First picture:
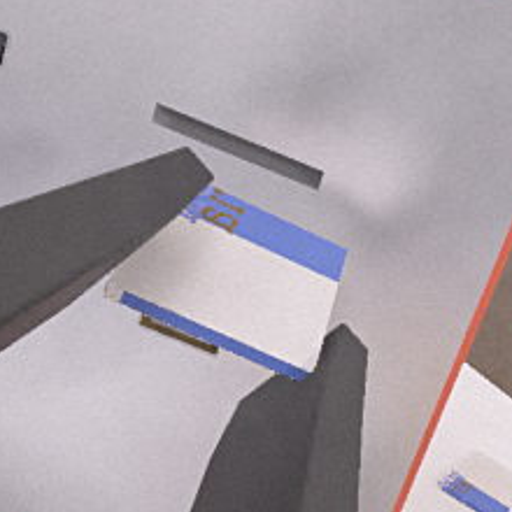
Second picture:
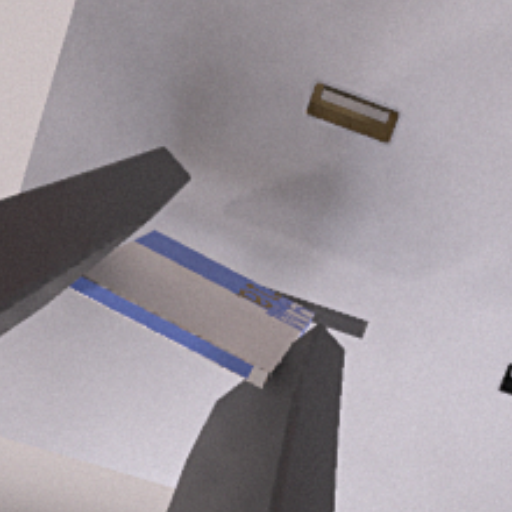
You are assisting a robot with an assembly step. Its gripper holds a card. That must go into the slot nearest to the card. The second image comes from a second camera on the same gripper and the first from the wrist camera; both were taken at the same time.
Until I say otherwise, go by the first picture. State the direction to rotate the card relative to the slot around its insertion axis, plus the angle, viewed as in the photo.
counterclockwise, 7°

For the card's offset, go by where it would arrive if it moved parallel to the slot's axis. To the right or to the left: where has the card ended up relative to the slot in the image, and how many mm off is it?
To the right, 6.0 mm

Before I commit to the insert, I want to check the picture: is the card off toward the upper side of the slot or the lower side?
It's off toward the lower side in the picture.

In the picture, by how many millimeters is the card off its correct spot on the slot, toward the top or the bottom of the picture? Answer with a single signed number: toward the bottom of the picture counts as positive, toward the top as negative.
+6.9 mm

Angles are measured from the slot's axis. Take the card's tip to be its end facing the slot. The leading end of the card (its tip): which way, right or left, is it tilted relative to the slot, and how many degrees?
Left, 7°

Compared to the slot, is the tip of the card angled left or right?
Left.

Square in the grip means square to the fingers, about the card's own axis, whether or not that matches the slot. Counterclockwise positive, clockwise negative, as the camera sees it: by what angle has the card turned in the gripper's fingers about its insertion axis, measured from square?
23°

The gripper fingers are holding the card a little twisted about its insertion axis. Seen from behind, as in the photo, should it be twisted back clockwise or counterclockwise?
Clockwise

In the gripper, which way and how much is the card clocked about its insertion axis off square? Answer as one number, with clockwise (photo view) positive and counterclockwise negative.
-23°

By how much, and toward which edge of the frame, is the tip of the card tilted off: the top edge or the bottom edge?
7° toward the top edge

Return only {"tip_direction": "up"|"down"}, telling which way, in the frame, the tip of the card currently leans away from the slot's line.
{"tip_direction": "up"}
